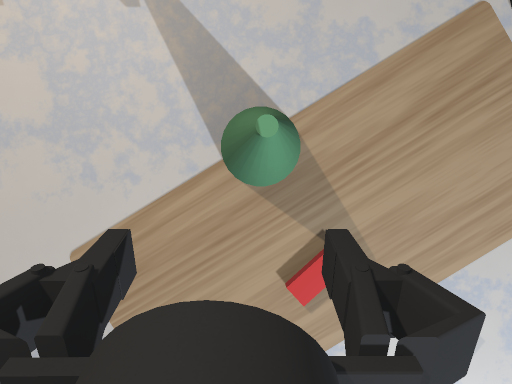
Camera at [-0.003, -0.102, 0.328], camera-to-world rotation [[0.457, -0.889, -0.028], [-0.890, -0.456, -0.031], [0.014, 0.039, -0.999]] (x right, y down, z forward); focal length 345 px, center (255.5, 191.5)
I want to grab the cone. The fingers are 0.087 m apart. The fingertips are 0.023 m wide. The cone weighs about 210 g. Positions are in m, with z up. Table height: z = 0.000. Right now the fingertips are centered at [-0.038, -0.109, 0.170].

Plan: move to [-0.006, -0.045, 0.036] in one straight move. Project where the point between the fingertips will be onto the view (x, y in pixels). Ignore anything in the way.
[188, 150]

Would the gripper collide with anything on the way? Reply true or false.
true

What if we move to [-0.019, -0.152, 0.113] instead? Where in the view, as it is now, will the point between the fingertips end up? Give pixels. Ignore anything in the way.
[310, 236]

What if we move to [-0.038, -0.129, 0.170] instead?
[268, 271]

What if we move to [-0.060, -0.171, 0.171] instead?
[327, 354]

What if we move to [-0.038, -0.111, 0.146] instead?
[235, 243]
